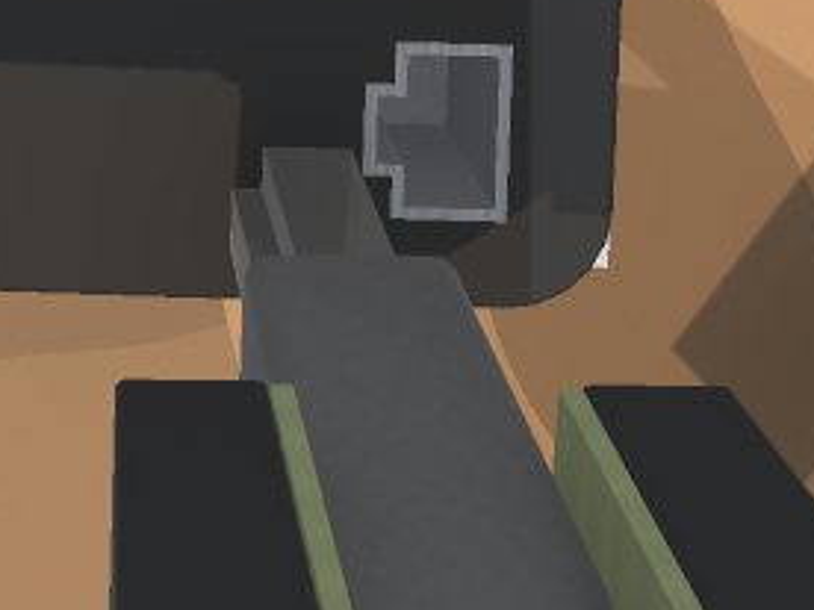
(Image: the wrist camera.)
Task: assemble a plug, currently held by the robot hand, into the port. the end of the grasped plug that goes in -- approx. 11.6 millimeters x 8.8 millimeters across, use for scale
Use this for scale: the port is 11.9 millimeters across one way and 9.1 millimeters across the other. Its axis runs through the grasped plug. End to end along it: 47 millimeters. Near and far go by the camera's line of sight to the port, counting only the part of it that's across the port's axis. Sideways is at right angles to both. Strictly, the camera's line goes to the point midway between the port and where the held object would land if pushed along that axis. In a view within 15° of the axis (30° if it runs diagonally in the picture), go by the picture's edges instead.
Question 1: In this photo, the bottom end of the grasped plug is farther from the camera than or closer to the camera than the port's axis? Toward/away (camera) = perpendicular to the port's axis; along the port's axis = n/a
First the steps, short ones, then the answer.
Tip at [303, 217], port at [451, 132]
Gap along the axis ≈ 0.7 mm
Pushed straight in, it lands at [301, 213]
Its miss has a component of 19.6 px farther from the camera
Scale that way ≈ 12.87 px/mm
Offset = 19.6 / 12.87 = 1.5 mm
Answer: Farther
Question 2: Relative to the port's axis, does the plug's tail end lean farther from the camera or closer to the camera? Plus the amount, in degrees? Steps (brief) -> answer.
If it were straight, the plug would be seen about 28° from end-on
It's seen about 33° from end-on
Its tail end leans 33 - 28 = 5° farther from the camera, so its tip points closer to the camera
Answer: Farther, 5 degrees
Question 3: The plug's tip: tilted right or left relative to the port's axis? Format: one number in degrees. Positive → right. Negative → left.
0
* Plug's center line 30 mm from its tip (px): [403, 524]
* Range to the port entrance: 12.4 cm
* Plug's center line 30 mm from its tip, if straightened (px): [384, 483]
